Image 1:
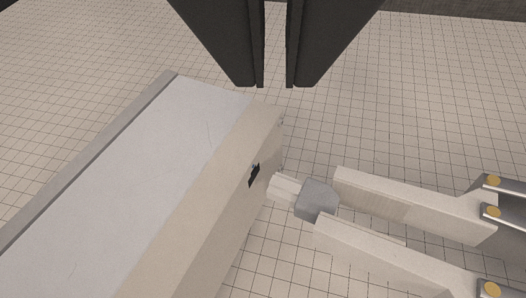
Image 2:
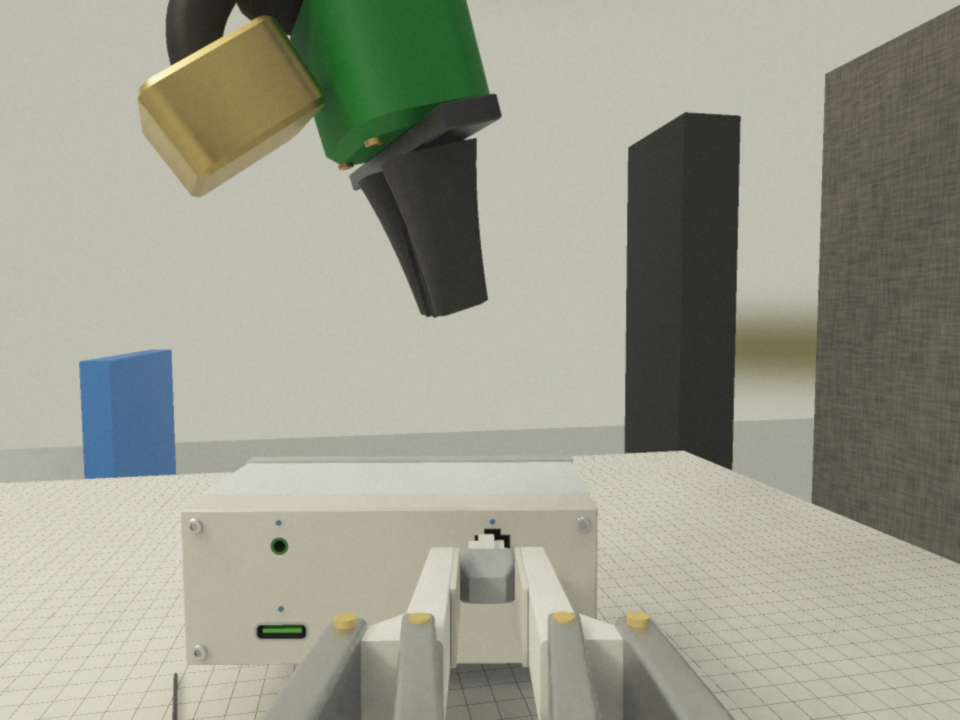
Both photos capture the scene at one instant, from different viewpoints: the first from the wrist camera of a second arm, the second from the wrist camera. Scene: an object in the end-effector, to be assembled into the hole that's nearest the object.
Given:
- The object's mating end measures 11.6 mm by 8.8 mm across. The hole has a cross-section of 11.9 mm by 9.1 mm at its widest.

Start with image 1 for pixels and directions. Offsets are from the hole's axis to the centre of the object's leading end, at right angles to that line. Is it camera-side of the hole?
Yes.
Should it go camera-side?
No.
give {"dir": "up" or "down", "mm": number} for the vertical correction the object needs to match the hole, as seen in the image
{"dir": "up", "mm": 1.2}
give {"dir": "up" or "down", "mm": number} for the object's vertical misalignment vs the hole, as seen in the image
{"dir": "down", "mm": 1.2}
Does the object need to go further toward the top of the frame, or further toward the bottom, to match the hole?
Further toward the top
